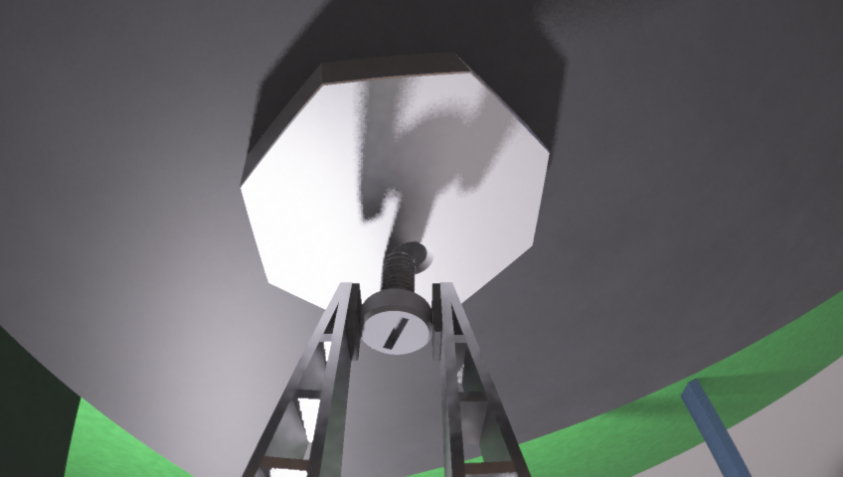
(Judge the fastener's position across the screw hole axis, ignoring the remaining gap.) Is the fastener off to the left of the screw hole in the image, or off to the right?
It's off to the left.
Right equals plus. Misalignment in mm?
-4.8 mm
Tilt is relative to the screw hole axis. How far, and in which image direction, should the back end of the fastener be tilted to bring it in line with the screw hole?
10° to the right
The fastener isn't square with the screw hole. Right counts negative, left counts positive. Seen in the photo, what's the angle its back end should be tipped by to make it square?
-10°
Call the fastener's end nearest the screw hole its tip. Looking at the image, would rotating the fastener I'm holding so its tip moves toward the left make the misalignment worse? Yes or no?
No
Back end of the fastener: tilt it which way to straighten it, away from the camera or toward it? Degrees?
Away from the camera, 5°
